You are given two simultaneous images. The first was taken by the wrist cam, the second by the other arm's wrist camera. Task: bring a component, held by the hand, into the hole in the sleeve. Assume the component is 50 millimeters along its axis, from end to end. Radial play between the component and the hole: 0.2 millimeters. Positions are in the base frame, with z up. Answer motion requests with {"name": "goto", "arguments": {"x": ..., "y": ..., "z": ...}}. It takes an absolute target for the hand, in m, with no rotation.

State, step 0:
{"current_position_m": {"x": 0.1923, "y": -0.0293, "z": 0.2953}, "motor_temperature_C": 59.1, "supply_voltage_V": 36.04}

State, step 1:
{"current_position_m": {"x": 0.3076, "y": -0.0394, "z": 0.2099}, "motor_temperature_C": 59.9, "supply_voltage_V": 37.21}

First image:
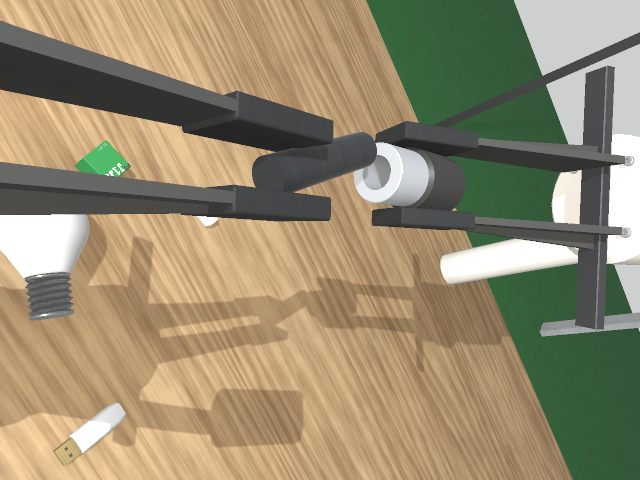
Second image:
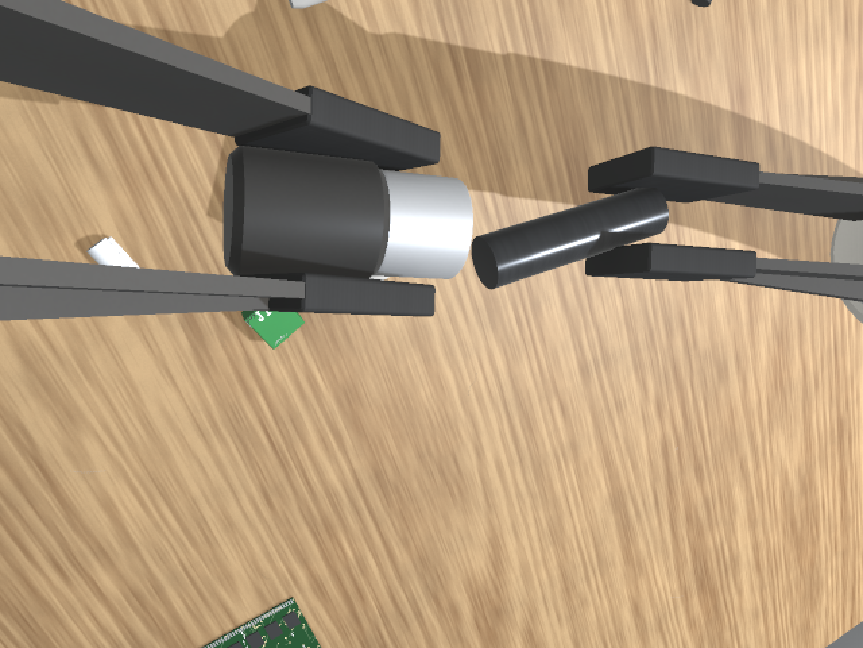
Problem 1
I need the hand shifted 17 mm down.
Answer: {"name": "goto", "arguments": {"x": 0.3076, "y": -0.0394, "z": 0.1929}}

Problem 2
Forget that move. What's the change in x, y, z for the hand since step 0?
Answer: {"x": 0.1153, "y": -0.0101, "z": -0.0854}
